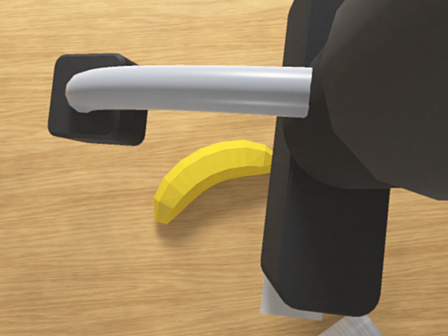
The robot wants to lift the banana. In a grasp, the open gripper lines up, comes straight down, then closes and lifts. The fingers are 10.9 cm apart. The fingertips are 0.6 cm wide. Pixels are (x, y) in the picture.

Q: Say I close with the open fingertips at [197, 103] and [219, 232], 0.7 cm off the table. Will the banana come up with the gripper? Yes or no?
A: Yes
